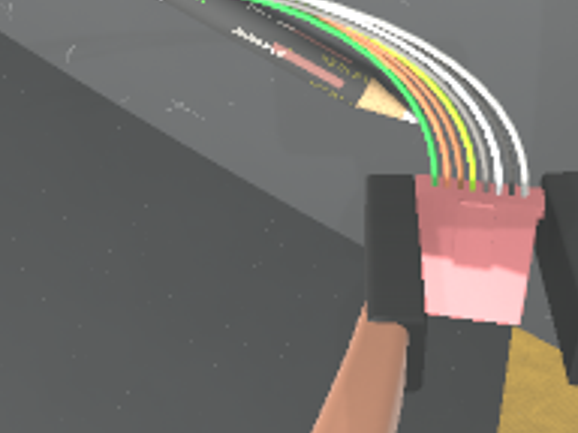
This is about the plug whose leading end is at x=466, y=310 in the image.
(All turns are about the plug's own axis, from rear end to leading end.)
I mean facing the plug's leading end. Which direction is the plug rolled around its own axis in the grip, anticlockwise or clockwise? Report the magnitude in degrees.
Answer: Anticlockwise, 12.7°

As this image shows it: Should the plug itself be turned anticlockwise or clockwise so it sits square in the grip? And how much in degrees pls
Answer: Anticlockwise, 12.7°

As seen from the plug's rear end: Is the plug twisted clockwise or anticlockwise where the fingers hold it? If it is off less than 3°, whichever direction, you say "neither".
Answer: Clockwise

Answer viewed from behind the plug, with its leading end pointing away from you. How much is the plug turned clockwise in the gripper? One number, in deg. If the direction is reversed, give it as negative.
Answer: 12.7
